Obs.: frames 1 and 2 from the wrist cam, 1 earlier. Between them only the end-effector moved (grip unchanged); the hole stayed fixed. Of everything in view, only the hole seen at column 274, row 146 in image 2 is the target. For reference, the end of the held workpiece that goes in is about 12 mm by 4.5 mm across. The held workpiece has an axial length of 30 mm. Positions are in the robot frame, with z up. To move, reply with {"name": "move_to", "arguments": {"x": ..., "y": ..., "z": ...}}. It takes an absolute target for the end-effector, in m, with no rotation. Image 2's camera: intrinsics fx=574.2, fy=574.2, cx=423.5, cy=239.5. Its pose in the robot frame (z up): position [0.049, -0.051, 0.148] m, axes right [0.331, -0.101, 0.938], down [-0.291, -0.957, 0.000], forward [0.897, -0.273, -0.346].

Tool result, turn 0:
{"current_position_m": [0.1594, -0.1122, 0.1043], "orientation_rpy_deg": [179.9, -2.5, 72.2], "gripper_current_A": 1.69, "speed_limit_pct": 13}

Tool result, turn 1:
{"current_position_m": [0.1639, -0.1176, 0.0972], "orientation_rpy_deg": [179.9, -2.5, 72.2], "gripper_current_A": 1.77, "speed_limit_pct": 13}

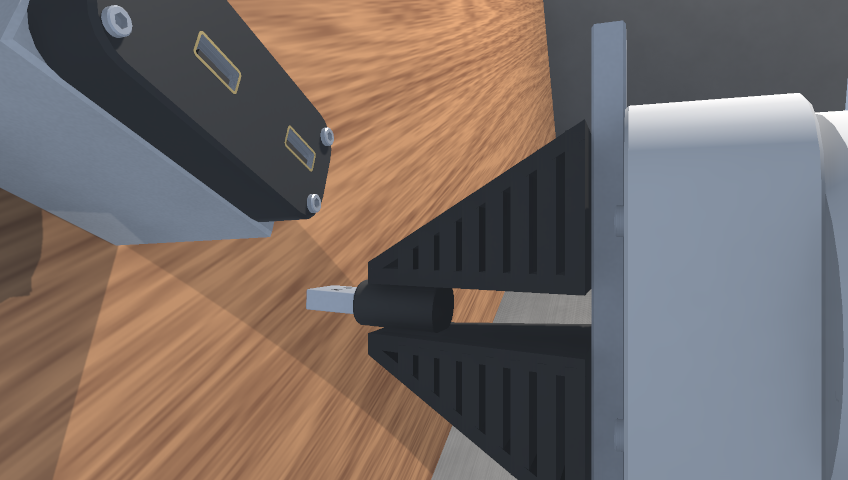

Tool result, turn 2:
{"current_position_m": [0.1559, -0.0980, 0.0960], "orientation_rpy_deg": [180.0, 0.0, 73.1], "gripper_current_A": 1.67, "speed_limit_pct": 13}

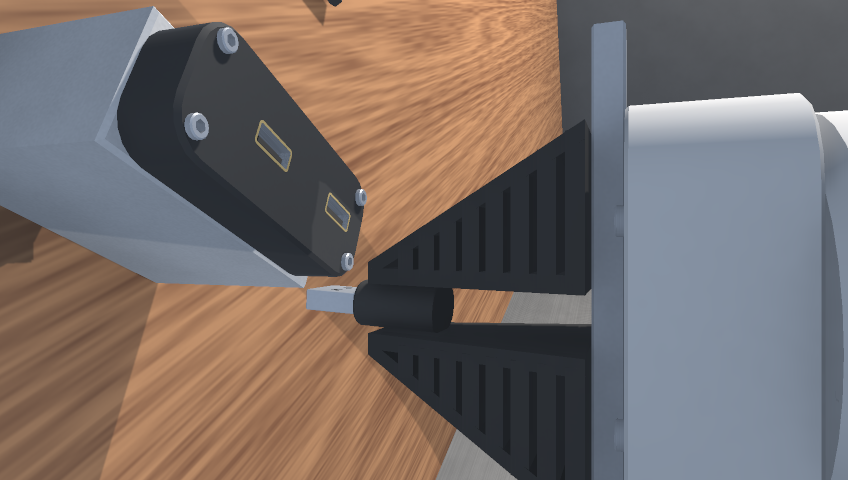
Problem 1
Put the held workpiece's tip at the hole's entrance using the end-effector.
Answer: {"name": "move_to", "arguments": {"x": 0.1595, "y": -0.0637, "z": 0.0882}}

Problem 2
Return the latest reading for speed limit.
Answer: 13%

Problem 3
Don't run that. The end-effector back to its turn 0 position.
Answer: {"name": "move_to", "arguments": {"x": 0.1594, "y": -0.1122, "z": 0.1043}}

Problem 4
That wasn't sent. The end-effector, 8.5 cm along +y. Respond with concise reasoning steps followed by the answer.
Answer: Now at [0.1559, -0.0980, 0.0960]
Move by [0.0000, 0.0850, 0.0000]
x: 0.1559 + 0.0000 = 0.1559
y: -0.0980 + 0.0850 = -0.0130
z: 0.0960 + 0.0000 = 0.0960
Answer: {"name": "move_to", "arguments": {"x": 0.1559, "y": -0.0130, "z": 0.0960}}
